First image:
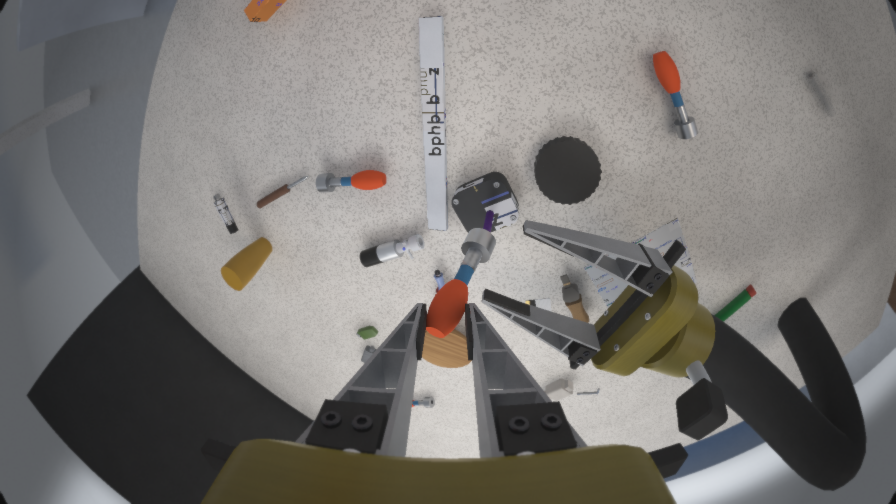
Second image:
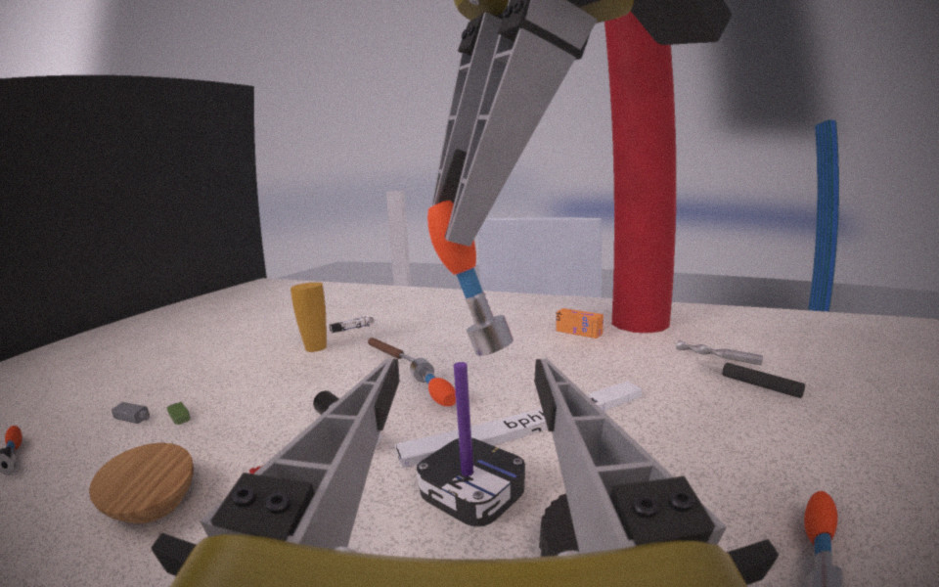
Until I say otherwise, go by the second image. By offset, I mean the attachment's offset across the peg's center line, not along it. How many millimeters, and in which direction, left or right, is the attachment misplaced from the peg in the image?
15.0 mm, right
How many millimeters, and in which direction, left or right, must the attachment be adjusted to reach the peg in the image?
15.0 mm, left
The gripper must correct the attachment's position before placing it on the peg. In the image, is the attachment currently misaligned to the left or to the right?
To the right
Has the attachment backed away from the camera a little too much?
Yes
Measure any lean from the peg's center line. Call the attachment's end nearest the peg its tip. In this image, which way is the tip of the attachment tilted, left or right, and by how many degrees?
Right, 18 degrees
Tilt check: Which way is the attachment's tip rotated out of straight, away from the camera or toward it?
The tip is rotated 7° toward the camera.
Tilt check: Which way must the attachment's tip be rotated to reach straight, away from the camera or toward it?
The tip must be rotated 7° away from the camera.
